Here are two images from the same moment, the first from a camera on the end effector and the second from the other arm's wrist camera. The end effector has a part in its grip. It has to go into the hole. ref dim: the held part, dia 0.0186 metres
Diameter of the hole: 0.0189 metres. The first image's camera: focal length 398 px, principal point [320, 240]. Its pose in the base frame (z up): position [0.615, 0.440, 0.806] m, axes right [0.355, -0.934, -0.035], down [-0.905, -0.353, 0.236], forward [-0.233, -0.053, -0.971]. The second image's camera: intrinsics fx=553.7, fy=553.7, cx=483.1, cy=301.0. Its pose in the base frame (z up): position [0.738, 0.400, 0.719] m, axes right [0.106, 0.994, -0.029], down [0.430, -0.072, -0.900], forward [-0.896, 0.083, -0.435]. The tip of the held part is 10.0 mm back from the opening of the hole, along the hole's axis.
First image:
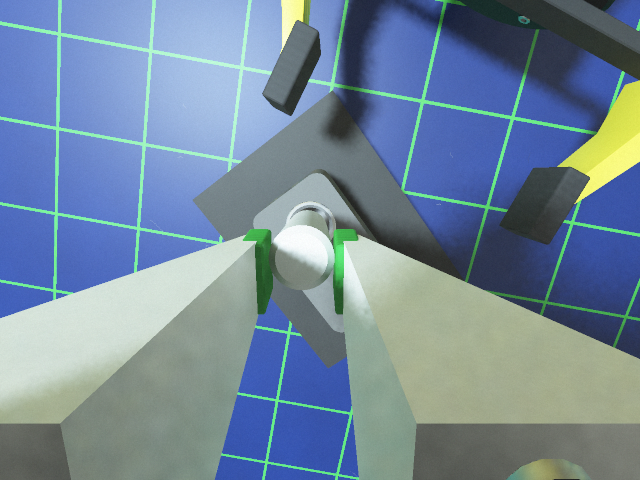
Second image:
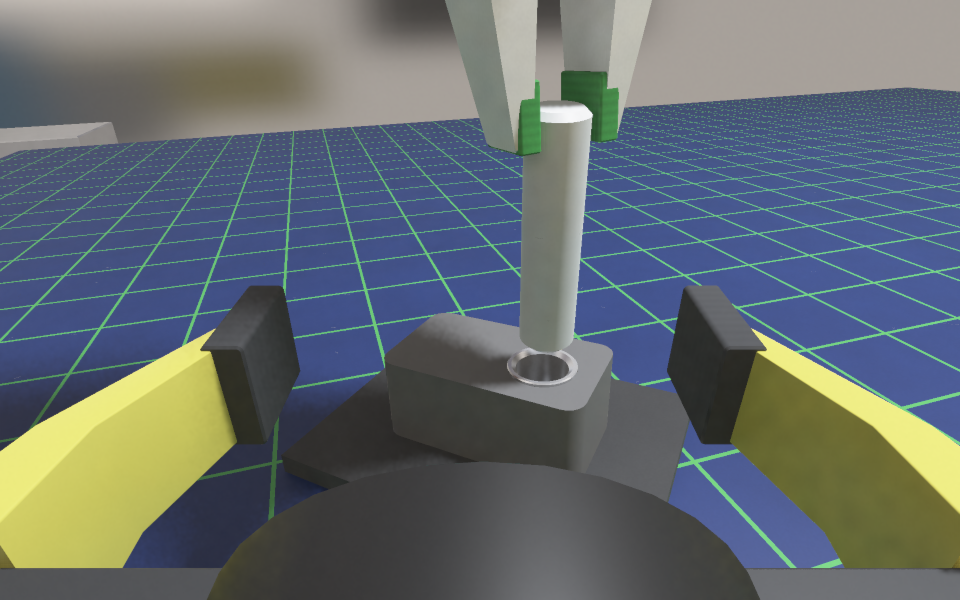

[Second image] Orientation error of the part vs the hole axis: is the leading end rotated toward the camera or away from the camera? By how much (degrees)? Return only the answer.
away, 7°

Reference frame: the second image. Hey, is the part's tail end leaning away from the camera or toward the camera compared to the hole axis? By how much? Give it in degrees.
toward, 7°

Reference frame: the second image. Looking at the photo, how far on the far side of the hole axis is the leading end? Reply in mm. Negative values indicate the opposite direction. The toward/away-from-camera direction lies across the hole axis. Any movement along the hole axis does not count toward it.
-0.2
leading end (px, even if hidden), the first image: [307, 229]
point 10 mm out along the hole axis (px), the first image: [309, 231]
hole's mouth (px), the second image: [542, 364]
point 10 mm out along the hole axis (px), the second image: [542, 339]
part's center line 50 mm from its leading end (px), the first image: [304, 244]
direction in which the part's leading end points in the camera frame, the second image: [0.02, 0.84, 0.54]
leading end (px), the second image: [546, 339]
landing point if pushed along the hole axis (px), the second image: [545, 364]
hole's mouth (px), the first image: [310, 226]
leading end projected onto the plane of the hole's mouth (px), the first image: [308, 225]
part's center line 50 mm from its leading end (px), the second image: [553, 204]
